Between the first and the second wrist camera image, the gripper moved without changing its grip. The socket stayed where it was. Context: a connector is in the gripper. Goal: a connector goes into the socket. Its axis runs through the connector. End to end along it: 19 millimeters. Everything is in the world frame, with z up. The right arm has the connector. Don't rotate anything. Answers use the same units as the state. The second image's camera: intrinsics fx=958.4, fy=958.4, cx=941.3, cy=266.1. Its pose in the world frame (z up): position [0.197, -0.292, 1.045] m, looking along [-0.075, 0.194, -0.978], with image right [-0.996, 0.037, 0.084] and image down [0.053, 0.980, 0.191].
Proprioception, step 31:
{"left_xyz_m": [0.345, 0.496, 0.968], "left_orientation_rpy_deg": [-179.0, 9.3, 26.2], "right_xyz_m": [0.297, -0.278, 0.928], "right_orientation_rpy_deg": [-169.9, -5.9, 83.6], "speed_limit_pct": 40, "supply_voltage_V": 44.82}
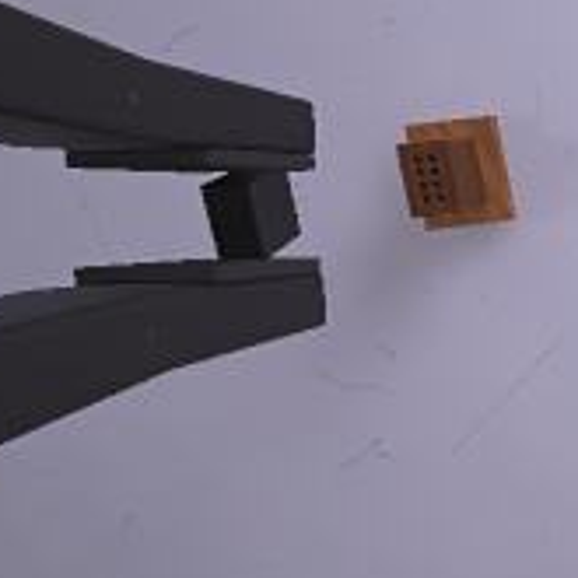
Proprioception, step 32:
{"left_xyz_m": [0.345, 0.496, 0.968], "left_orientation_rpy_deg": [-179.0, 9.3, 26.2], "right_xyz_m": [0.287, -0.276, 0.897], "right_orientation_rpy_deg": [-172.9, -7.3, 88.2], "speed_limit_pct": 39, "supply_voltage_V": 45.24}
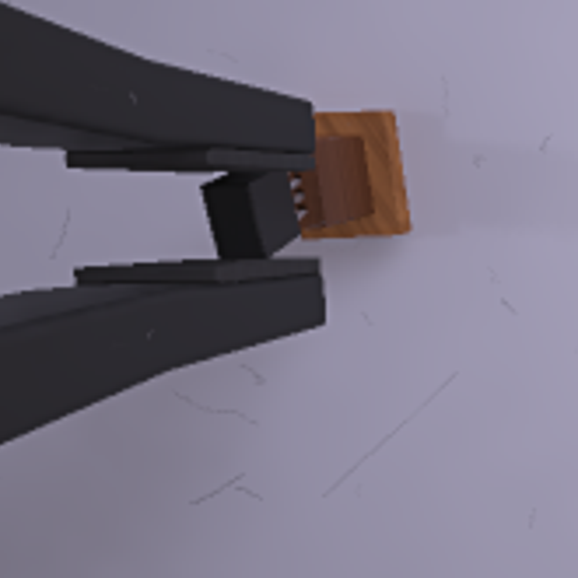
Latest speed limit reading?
39%
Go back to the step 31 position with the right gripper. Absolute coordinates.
[0.297, -0.278, 0.928]
